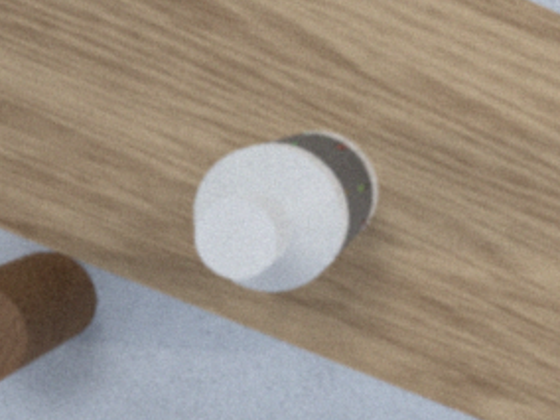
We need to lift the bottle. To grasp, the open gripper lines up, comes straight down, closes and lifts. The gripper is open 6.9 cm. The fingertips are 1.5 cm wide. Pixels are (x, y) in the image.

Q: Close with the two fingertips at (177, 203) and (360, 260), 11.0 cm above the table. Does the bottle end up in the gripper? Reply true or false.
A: true
